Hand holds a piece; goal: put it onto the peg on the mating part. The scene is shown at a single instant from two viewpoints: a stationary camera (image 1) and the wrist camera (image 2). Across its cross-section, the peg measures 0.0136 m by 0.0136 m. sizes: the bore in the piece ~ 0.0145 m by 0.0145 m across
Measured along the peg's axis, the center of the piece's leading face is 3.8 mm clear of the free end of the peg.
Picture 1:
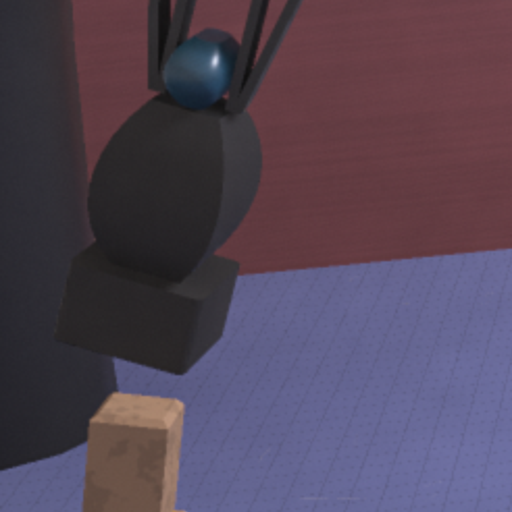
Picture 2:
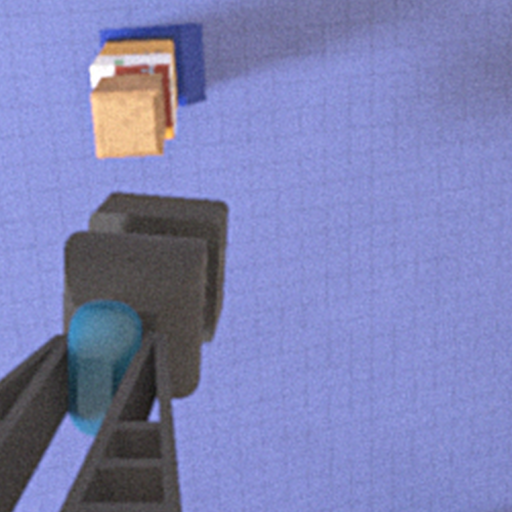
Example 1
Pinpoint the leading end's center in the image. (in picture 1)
(139,337)
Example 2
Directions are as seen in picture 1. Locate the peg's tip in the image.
(138,405)
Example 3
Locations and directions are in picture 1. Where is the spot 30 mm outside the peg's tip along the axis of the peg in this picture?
(152,250)
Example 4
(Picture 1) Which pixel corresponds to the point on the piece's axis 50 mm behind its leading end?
(198,97)
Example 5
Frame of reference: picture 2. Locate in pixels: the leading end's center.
(166,253)
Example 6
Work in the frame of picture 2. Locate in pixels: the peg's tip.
(127,126)
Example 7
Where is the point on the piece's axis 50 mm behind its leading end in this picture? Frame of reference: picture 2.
(113,353)
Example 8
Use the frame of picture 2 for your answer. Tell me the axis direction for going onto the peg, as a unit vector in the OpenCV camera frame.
[-0.12, -0.32, 0.94]
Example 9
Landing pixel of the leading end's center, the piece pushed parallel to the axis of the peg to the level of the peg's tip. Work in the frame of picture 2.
(166,247)
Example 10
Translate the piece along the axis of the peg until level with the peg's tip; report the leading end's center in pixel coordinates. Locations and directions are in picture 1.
(138,355)
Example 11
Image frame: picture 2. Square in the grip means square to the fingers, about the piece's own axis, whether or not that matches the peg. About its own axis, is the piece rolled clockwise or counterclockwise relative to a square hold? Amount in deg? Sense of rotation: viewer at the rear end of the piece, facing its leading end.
Clockwise, 6°
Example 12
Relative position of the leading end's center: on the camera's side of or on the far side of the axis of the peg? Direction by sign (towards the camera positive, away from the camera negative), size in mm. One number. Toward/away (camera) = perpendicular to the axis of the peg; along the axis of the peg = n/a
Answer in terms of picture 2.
-24.8
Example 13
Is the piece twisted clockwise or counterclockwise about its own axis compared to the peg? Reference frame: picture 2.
Clockwise
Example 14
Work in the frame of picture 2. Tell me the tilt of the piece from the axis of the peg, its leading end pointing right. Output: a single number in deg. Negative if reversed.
8
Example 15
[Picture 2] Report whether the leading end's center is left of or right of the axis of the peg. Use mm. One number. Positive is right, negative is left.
11.8
